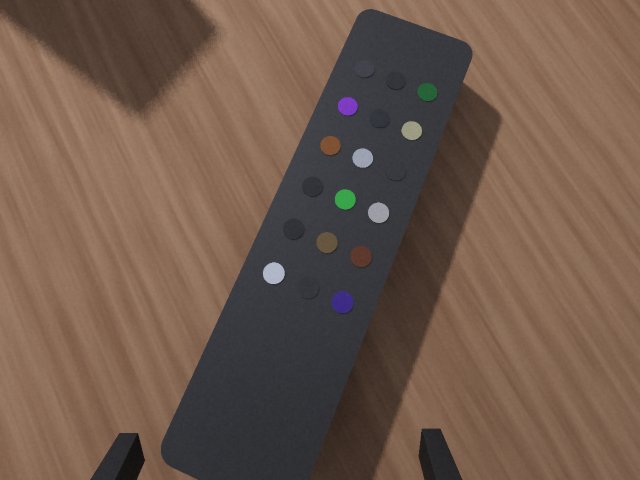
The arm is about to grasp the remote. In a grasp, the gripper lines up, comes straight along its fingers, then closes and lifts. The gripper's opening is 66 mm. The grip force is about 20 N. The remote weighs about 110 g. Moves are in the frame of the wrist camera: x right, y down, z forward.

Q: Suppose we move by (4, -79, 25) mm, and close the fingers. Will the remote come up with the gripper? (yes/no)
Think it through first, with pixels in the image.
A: Open fingertips: (189, 139) and (411, 136)
Their height above the table: 37 mm
Way in: clear.
Between the pads: nothing. They close 20 mm short of it.
Answer: no

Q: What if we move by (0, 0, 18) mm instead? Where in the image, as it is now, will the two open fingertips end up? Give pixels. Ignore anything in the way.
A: (167, 415) and (403, 411)

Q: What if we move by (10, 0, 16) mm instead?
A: (202, 418) and (442, 415)
